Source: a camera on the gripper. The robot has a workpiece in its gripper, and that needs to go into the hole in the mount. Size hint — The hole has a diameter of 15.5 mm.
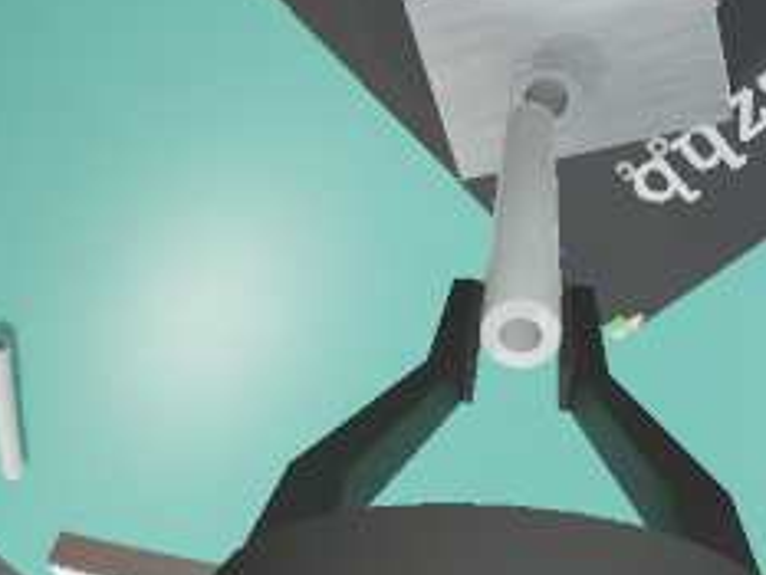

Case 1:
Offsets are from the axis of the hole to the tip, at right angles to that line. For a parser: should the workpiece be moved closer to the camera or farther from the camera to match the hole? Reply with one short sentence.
It should be moved farther from the camera.
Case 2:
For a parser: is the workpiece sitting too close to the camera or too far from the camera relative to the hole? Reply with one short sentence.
It is too close to the camera.
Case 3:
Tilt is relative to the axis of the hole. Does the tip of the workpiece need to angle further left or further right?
Further right
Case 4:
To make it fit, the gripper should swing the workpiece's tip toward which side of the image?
Right
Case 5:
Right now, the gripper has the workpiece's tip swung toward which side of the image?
Left
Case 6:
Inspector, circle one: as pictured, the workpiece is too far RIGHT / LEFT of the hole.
Left
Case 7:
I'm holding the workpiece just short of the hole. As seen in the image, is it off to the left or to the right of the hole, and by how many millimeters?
To the left, 4 mm
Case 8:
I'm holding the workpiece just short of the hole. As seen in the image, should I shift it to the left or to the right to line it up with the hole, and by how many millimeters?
To the right, 4 mm
